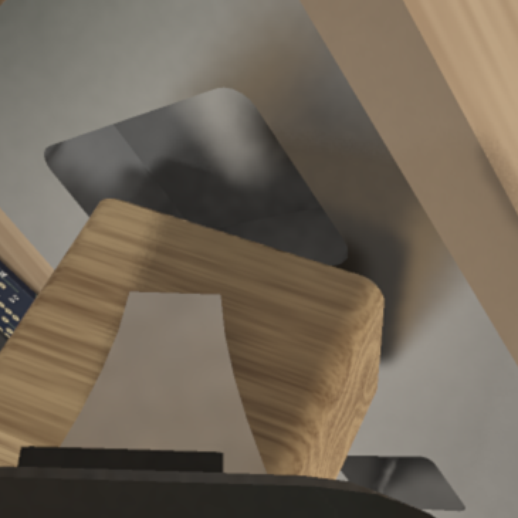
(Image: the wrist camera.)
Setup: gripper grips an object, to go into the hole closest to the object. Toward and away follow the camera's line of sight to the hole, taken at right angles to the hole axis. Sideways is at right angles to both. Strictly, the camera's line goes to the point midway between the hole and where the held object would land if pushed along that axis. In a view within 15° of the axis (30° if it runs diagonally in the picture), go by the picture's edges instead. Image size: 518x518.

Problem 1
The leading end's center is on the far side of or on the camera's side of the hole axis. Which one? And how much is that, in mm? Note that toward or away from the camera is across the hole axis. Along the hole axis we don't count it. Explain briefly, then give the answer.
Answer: Leading end at (244, 296), hole at (188, 203)
Gap along the axis ≈ 3.9 mm
Pushed straight in, it lands at (257, 277)
Its miss has a component of 19.6 px away from the camera
Scale that way ≈ 4.2 px/mm
Offset = 19.6 / 4.2 = 4.7 mm
Final answer: 4.7 mm to the far side

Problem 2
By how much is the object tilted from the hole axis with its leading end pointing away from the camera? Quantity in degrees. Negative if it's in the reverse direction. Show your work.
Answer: If it were straight, the object would be seen about 57° from end-on
It's seen about 58° from end-on
Its back end leans 58 - 57 = 1° away from the camera, so its leading end points towards the camera
Final answer: -1

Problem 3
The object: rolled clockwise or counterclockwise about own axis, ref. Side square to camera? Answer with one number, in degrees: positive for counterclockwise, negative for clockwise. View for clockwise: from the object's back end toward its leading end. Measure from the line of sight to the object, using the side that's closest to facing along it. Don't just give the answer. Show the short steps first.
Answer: Across its leading end, its midline runs from (120, 256) to (376, 340)
Square to the camera, that would run from (120, 226) to (366, 365)
So it's rolled about 21° counterclockwise
Final answer: 21

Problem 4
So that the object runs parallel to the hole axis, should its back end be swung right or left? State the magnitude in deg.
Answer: 4 degrees left

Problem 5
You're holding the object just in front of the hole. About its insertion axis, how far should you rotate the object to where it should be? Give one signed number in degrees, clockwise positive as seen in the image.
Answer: -35°

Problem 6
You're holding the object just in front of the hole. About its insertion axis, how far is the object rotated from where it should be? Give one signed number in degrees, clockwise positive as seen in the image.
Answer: +35°
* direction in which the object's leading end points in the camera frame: [0.41, -0.81, 0.43]
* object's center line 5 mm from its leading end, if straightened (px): (227, 322)
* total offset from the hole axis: 14.3 mm
